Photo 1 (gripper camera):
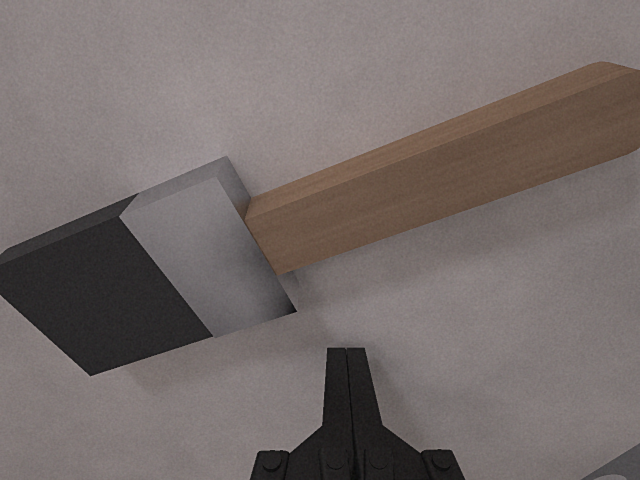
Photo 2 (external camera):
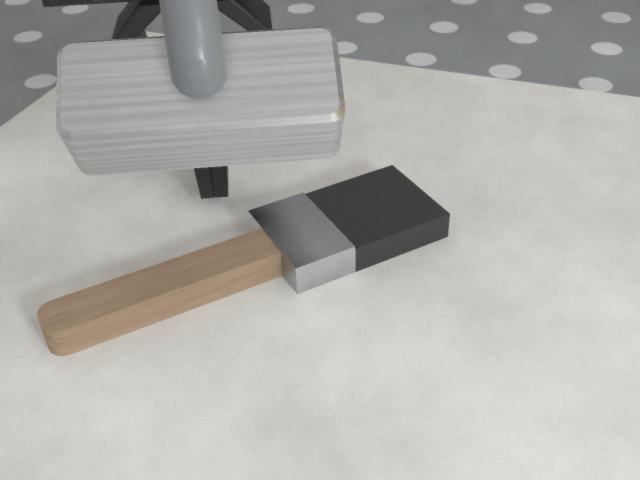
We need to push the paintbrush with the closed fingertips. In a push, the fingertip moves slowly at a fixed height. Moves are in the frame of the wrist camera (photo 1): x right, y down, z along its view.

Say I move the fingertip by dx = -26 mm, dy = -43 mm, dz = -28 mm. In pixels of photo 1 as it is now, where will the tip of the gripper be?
[253, 244]

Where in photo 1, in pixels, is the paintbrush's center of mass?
[250, 242]

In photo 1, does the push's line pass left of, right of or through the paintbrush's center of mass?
Through it

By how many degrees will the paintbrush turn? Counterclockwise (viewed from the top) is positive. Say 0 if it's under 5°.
0

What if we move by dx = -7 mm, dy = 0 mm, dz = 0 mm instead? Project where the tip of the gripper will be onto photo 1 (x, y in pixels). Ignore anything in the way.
[323, 371]
